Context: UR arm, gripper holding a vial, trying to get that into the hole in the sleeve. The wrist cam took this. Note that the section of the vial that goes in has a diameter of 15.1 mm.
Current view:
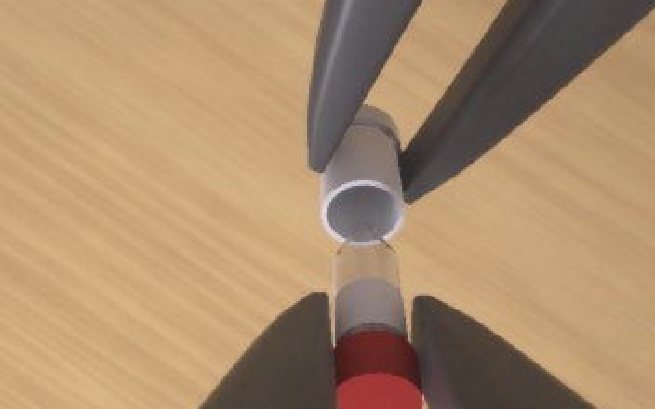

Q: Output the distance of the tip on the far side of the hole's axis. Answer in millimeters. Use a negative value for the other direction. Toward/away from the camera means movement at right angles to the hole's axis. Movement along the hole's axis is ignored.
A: +1.7
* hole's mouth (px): [363, 214]
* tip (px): [363, 227]
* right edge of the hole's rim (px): [399, 211]
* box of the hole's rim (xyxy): [326, 185, 399, 242]
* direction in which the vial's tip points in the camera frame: [0.02, -0.58, 0.81]
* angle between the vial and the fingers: 26.6°
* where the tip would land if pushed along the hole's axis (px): [362, 219]
